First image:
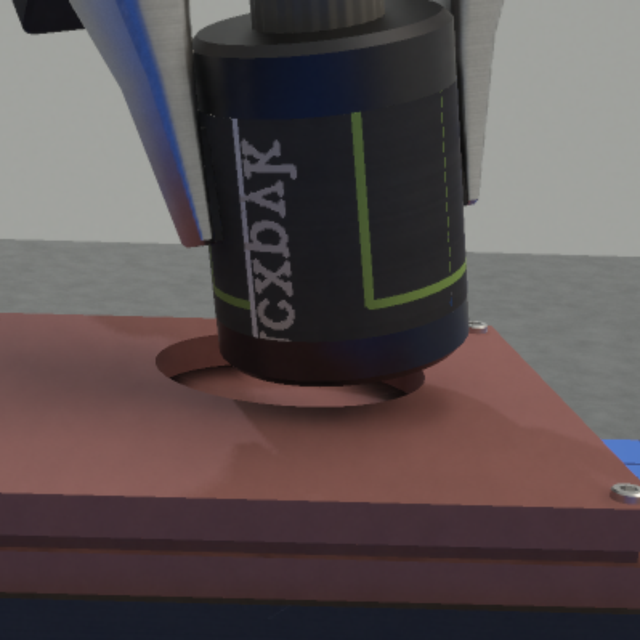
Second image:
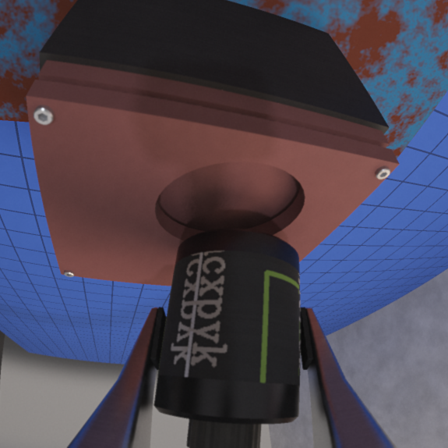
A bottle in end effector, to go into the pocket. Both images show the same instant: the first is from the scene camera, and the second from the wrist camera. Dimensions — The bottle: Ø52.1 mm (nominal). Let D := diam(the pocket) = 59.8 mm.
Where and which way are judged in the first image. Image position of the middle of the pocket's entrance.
[288, 366]
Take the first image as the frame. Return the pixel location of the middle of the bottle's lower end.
[343, 345]
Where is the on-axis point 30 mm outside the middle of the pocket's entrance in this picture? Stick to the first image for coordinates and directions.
[298, 234]
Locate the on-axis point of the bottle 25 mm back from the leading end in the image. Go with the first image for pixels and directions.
[334, 231]
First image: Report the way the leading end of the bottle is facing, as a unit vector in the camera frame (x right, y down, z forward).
[0.13, 0.93, 0.35]
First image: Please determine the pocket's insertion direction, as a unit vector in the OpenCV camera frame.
[-0.03, 0.96, 0.29]
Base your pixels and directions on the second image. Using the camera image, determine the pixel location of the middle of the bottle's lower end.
[238, 255]
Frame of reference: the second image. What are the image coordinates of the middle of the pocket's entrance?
[230, 211]
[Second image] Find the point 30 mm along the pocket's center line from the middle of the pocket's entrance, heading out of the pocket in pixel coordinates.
[239, 282]
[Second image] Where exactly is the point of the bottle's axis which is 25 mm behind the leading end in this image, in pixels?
[234, 311]
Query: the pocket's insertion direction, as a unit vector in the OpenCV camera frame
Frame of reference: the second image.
[-0.10, -0.76, 0.65]
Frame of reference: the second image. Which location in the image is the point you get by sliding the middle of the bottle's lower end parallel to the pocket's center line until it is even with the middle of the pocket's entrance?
[235, 235]
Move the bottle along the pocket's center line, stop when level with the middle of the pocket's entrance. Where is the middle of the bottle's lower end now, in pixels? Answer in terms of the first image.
[339, 391]
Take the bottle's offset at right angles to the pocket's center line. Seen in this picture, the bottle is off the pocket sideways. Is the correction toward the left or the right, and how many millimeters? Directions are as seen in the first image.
Toward the left, 11.3 mm
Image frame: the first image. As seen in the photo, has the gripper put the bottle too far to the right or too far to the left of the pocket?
It has put it too far to the right.
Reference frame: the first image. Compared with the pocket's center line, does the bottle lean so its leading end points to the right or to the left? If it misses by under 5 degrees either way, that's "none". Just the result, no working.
right
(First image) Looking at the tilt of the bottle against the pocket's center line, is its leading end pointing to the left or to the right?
right
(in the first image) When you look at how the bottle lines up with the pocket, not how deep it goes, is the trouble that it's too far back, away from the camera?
No
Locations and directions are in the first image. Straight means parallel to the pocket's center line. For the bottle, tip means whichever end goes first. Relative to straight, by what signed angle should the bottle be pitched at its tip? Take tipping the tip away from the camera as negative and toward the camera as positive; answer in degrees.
+5.0°
